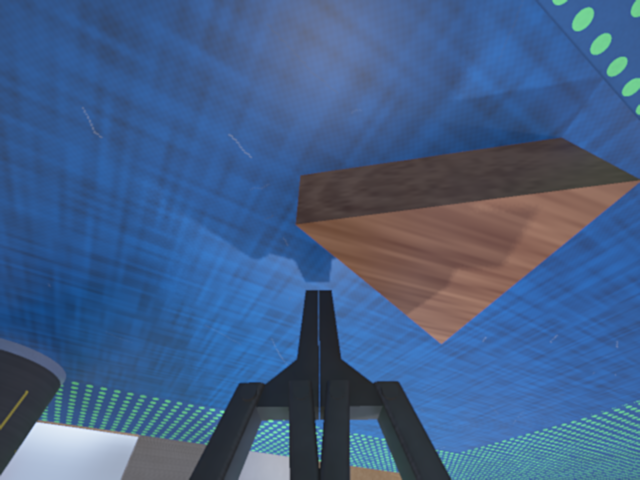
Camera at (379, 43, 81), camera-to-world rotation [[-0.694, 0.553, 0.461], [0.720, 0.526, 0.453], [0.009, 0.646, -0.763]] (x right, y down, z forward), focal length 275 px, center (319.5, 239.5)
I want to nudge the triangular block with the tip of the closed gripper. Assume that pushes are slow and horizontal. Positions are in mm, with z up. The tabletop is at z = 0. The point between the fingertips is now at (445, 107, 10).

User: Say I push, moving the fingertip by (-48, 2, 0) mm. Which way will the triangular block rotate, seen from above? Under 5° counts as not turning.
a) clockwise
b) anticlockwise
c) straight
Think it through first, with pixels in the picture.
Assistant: The push goes from (318, 298) to (422, 234).
In the picture, it goes mostly right.
The center of mass is at (436, 237). Projected to the push's height, it's at (432, 231).
The push's line passes through the center of mass.
Pushing right, through the center of mass, slides it with almost no turn.
Answer: c
